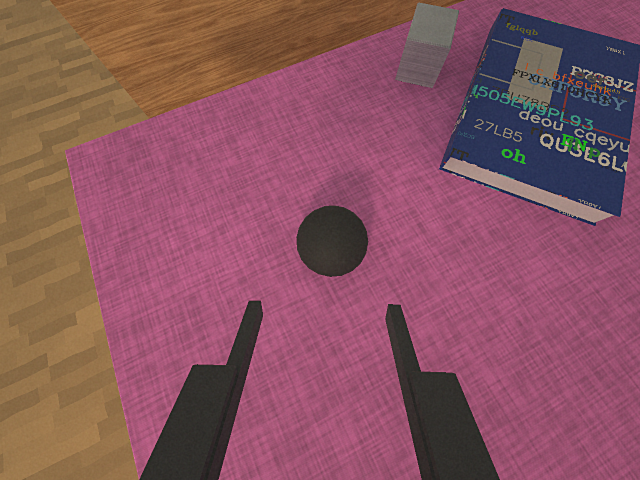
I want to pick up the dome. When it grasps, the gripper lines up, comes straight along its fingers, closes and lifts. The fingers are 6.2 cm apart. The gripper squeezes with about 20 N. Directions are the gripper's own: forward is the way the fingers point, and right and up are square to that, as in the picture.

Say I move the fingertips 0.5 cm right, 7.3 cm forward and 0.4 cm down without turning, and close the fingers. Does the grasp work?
Yes.

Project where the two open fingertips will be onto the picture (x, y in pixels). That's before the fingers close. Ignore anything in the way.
(290, 238) and (374, 240)

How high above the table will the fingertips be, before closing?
1.3 cm
